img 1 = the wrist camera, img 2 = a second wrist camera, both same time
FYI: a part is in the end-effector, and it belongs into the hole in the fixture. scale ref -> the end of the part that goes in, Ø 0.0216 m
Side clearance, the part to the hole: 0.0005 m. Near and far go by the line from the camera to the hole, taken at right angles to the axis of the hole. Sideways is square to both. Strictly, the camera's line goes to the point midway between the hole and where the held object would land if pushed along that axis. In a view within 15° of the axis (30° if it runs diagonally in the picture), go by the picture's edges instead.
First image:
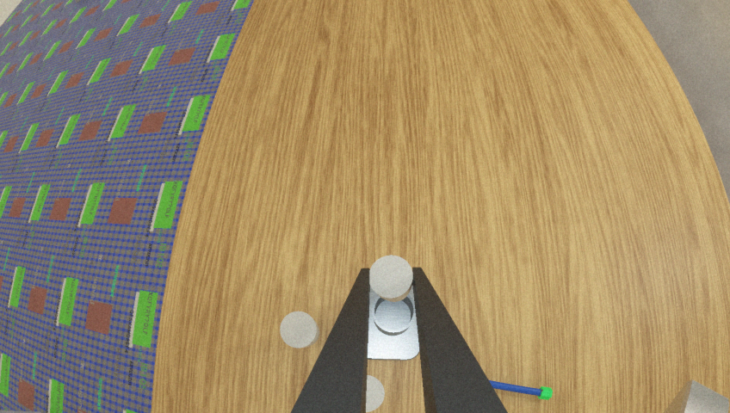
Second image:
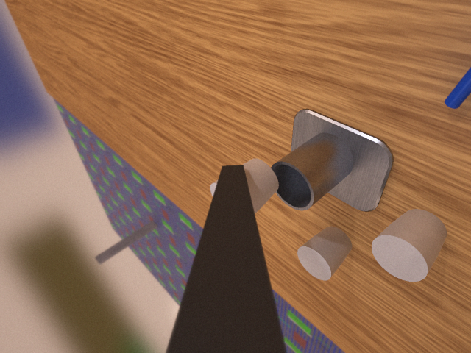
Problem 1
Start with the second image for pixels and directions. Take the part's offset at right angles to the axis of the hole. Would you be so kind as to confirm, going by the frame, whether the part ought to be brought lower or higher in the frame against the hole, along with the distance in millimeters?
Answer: Lower, 11.4 mm
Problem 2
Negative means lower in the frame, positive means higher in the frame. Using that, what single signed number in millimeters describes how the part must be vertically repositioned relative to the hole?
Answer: -11.4 mm
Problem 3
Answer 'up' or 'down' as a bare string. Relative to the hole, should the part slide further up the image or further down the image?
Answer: down
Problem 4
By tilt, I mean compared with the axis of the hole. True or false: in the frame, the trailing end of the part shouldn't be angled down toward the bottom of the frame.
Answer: True
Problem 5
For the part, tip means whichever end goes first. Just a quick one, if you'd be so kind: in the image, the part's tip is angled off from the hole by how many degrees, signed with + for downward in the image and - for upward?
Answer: -3.4°
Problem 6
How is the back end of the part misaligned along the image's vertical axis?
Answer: Tilted down
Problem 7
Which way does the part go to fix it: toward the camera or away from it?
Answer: Toward the camera, 8.2 mm.
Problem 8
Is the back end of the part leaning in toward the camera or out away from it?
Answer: away
